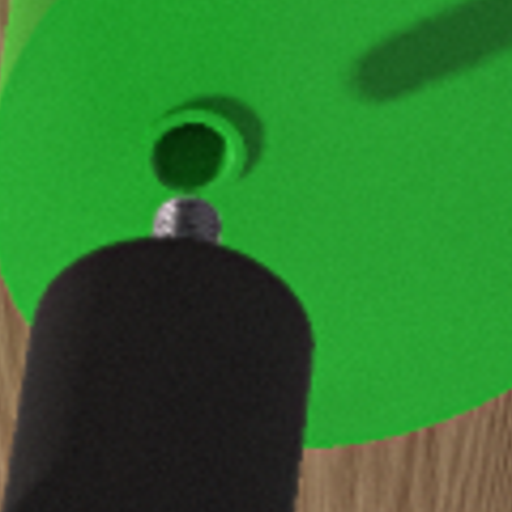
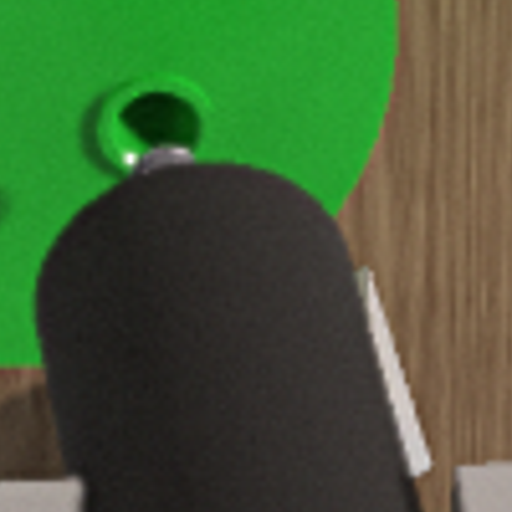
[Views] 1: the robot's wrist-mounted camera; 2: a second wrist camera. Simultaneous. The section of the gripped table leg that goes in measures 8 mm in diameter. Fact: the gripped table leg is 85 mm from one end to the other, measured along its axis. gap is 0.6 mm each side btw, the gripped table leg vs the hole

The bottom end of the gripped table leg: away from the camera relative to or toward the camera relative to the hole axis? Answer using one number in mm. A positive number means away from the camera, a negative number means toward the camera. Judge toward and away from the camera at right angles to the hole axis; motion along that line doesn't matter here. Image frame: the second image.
-1.7
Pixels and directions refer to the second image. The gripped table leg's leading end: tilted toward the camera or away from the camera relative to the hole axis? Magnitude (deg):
Away, 4°
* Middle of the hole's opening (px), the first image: (191, 158)
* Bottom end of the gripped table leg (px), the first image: (188, 221)
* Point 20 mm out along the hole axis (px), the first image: (196, 251)
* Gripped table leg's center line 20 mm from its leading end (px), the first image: (172, 333)
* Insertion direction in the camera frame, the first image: [0.06, -0.72, 0.69]
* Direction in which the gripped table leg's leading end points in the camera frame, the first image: [0.16, -0.75, 0.64]
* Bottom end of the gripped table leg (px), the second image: (164, 177)
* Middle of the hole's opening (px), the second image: (156, 130)
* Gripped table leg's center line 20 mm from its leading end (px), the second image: (190, 286)
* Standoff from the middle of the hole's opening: 11.5 mm
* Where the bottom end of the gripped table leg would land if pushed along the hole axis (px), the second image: (161, 117)
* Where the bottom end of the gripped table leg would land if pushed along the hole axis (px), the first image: (186, 170)
